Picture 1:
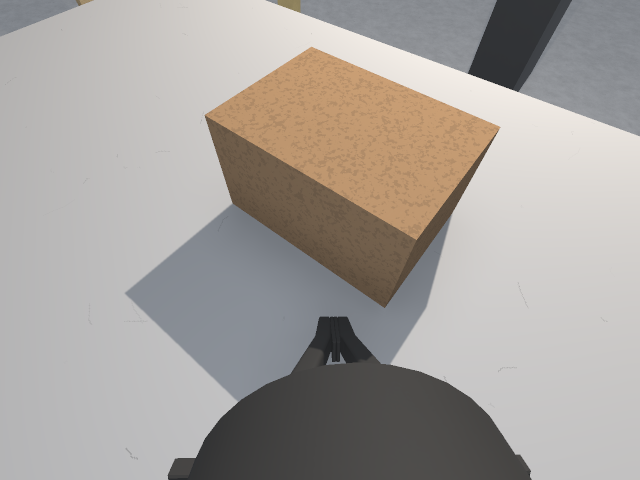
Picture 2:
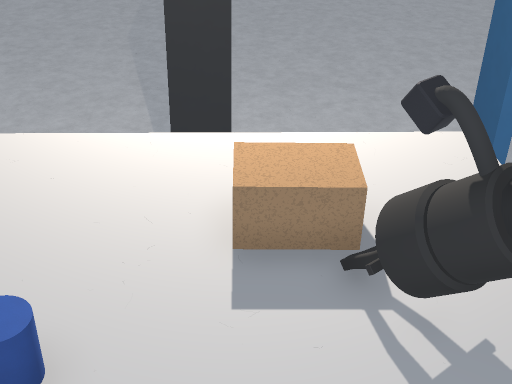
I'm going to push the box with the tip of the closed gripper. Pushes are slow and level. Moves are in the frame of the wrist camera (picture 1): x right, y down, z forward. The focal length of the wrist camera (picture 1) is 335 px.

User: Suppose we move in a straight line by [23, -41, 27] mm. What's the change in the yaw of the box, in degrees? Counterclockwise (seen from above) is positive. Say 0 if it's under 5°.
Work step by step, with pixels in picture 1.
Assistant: The push goes from [333, 325] to [369, 245].
In picture 1, it goes mostly up.
The center of mass is at [346, 170]. Projected to the push's height, it's at [342, 202].
The push's line passes right of the center of mass.
Pushing up, right of the center of mass, turns it counterclockwise.
Answer: 19

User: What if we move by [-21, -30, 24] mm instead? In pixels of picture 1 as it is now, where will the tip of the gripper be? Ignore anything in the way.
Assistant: [296, 264]

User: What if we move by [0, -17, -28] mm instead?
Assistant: [335, 303]

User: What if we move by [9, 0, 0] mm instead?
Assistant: [350, 325]
